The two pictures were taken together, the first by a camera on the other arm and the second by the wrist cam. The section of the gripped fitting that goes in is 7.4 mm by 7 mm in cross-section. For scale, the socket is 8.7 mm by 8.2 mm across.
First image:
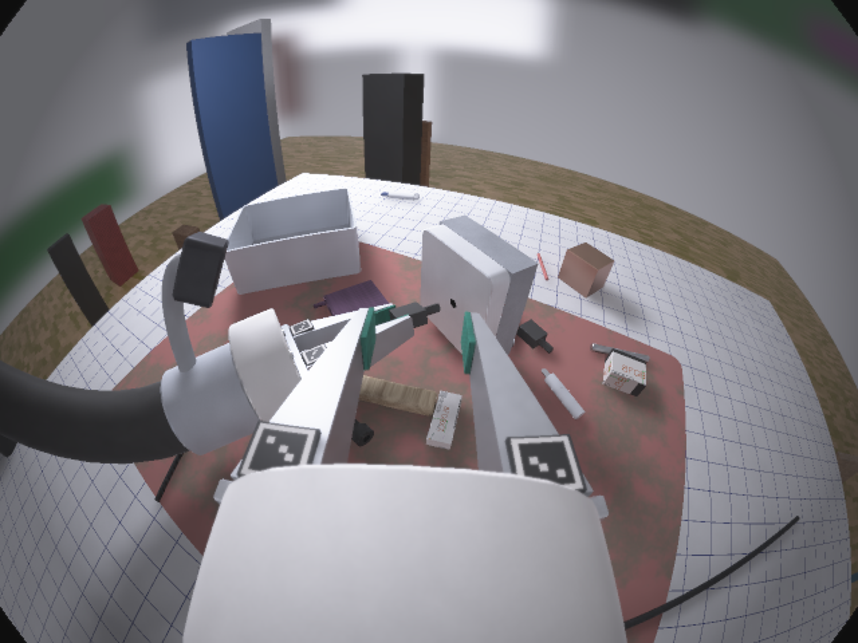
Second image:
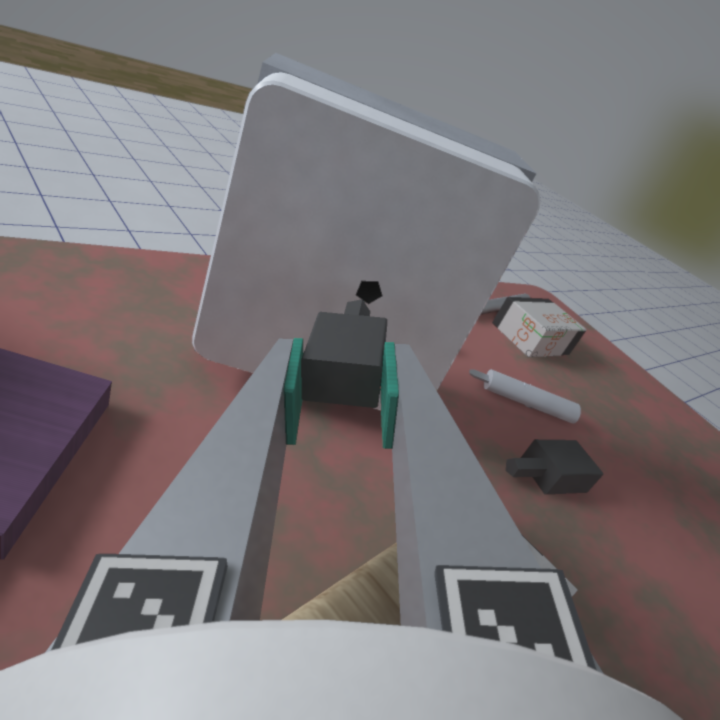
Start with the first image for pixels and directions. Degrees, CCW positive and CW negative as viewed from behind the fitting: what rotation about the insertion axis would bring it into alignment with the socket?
-17°
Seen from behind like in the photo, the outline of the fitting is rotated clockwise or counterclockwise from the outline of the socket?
counterclockwise
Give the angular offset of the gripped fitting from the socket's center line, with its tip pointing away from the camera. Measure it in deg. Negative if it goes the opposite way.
-4
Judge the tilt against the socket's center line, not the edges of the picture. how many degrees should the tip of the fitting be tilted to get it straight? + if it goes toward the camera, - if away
-4°
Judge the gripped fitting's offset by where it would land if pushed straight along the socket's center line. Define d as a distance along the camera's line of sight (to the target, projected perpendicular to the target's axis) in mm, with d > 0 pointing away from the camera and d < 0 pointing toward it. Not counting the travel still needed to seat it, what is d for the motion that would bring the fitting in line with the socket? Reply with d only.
-3.0
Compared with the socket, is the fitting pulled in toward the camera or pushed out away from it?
Pushed out
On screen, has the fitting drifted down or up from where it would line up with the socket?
Up
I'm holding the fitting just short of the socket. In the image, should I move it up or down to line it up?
down
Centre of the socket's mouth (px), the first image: [453, 303]
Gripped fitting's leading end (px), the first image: [438, 307]
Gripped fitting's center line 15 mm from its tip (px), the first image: [421, 312]
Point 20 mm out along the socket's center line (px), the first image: [432, 312]
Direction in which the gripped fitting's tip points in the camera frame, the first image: [0.89, -0.30, 0.35]
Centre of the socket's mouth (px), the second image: [369, 291]
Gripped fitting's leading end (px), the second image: [357, 309]
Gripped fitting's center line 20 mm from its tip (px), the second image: [349, 344]
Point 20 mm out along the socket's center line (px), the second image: [370, 324]
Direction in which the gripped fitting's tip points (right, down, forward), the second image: [0.10, -0.54, 0.84]
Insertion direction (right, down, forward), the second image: [0.00, -0.56, 0.83]
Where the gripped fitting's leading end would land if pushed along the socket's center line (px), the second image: [357, 291]
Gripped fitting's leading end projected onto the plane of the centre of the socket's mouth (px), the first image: [450, 302]
